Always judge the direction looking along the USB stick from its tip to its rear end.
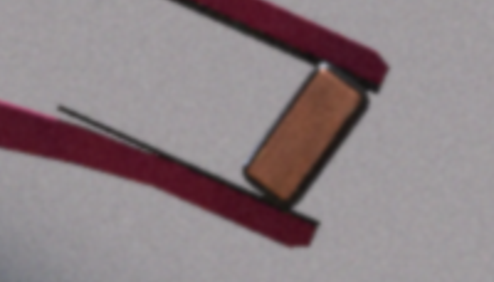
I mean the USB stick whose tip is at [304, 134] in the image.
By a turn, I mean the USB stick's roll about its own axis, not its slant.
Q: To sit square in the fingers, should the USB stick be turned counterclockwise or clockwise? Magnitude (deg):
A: counterclockwise, 12°
